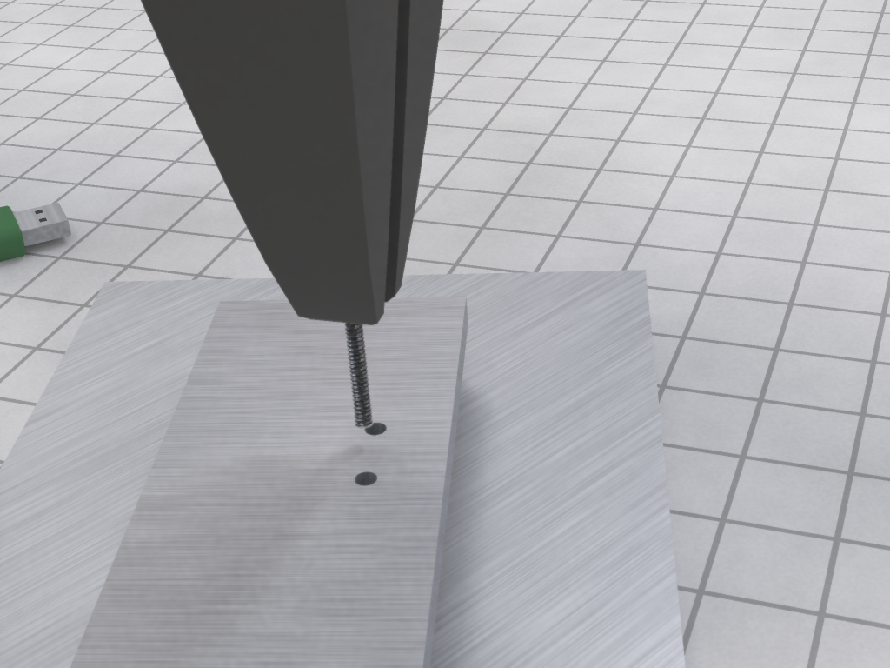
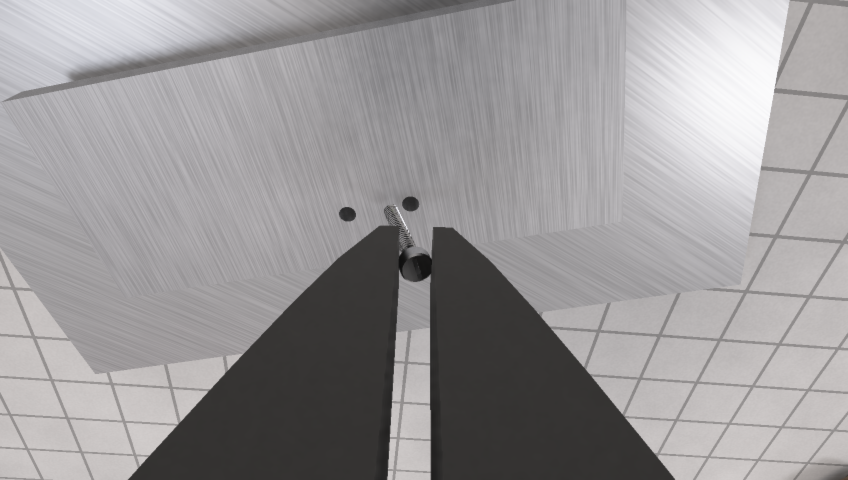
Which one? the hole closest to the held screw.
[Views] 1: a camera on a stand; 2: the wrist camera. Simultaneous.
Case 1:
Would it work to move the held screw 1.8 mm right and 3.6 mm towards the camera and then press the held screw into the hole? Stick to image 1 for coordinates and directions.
No. That move goes the wrong way. Tilt the held screw's back end 15 deg towards the camera, pivoting on its tip. Move the held screw 1.8 mm right and 3.6 mm away from the camera. Then guide it straight in.
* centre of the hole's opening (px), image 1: (375, 428)
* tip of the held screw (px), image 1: (364, 425)
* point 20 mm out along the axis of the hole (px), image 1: (364, 325)
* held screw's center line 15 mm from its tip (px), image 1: (355, 336)
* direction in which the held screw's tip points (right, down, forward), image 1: [0.08, 0.96, 0.28]
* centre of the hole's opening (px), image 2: (410, 204)
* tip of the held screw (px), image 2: (390, 210)
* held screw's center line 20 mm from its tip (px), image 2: (412, 258)
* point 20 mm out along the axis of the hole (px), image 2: (407, 259)
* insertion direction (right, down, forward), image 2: [0.00, -0.55, 0.84]
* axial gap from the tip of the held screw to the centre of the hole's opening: 3.4 mm
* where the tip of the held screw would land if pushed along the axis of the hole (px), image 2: (391, 202)
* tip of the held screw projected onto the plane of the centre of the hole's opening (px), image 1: (366, 442)
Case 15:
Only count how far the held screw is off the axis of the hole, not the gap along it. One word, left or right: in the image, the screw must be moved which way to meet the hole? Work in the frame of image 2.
right
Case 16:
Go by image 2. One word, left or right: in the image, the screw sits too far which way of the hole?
left
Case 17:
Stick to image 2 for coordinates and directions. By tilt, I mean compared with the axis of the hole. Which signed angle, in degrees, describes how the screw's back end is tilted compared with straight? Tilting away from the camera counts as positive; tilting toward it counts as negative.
-6°
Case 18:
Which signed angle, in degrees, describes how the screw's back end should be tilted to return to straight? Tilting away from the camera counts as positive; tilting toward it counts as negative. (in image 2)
+6°
